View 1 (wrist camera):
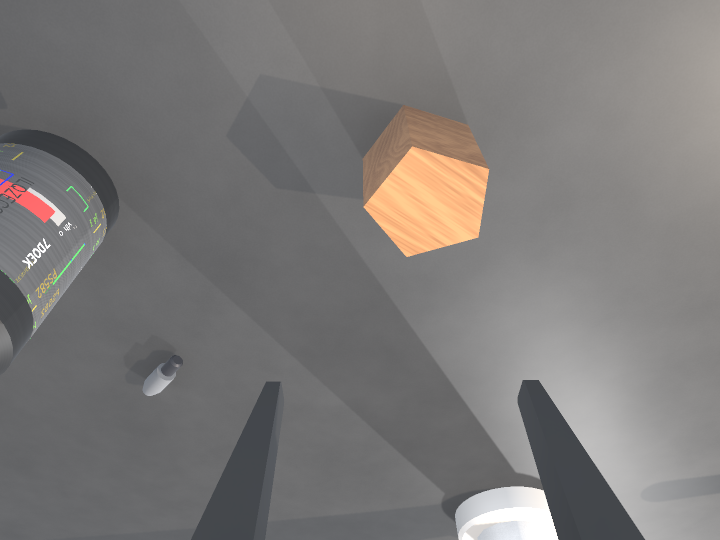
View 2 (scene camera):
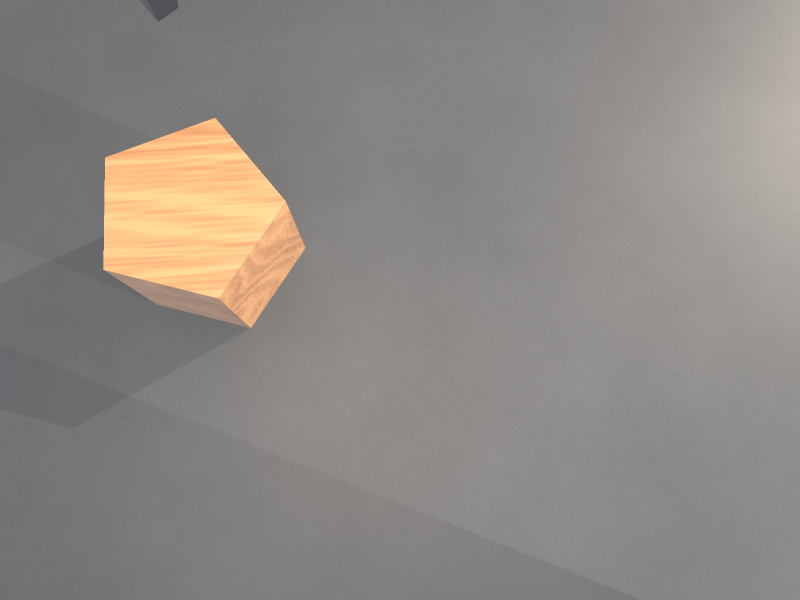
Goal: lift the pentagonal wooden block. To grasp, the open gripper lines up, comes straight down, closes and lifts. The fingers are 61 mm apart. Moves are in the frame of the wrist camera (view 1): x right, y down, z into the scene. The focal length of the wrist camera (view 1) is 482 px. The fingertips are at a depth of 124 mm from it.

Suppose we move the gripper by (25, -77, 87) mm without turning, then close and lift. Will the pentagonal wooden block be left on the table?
Yes
